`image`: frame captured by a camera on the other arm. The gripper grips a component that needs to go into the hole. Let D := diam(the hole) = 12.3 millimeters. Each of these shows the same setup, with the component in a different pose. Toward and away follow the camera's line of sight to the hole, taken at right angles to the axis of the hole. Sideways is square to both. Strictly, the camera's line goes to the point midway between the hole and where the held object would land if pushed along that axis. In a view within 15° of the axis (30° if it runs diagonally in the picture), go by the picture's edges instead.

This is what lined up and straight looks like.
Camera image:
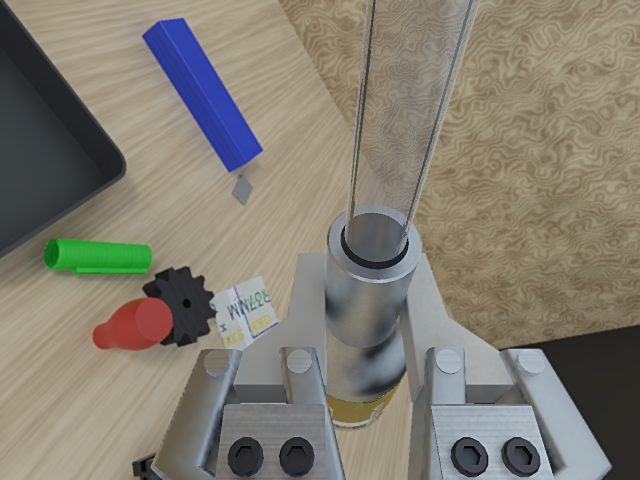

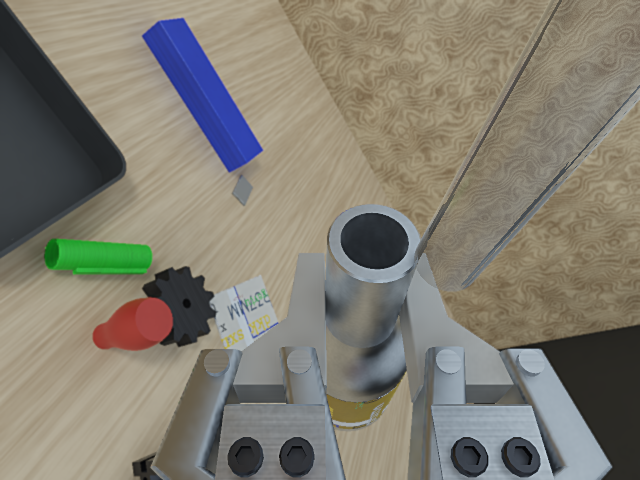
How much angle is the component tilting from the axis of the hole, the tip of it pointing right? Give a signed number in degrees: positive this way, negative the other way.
-5
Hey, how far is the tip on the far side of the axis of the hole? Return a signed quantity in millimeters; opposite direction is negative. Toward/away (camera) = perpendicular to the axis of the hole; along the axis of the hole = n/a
0

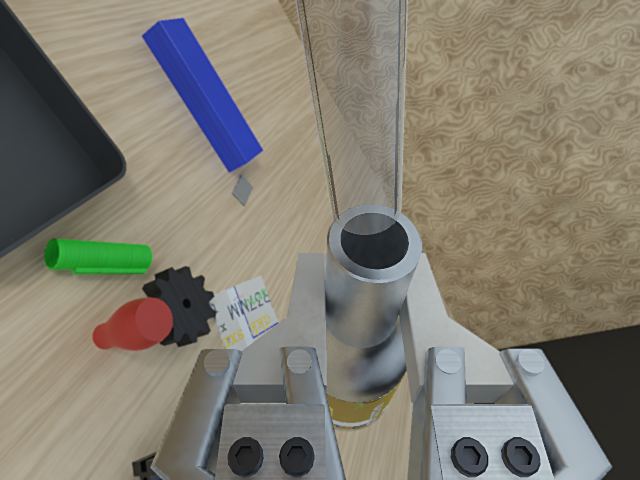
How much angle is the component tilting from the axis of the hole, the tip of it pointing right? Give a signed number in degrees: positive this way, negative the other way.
8
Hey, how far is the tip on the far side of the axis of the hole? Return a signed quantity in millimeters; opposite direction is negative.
-2

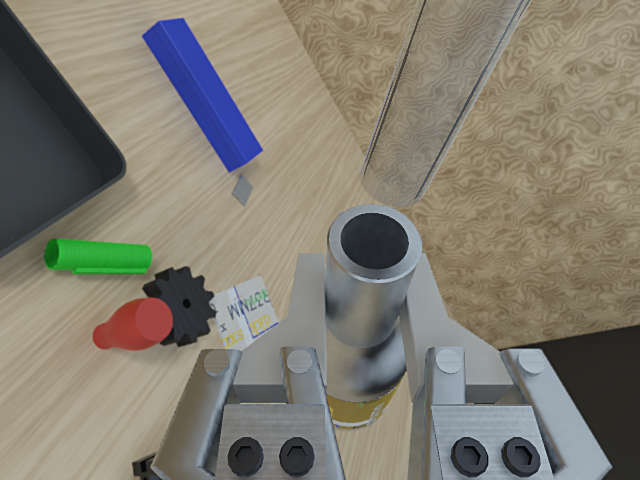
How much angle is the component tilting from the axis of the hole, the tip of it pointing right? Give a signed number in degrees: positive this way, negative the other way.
-8
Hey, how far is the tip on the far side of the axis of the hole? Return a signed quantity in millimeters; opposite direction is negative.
4

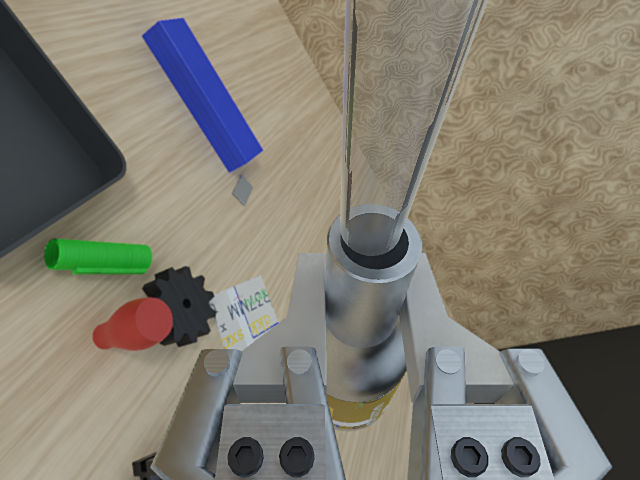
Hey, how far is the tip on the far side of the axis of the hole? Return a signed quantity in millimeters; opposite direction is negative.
1

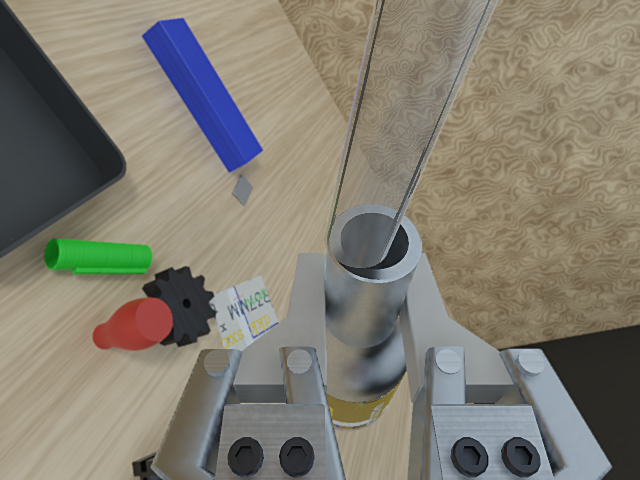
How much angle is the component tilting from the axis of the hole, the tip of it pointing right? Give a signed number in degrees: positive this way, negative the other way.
-6
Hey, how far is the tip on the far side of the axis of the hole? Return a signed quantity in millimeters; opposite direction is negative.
-4

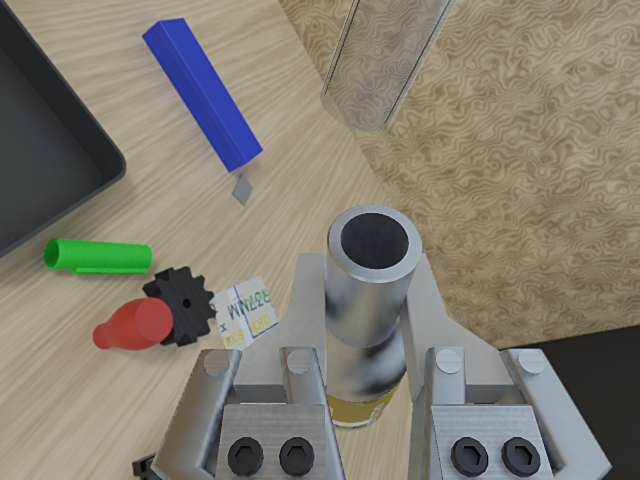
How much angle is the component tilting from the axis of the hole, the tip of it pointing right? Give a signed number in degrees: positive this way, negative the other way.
-16
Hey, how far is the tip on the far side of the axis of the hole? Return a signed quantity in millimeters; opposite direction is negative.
5
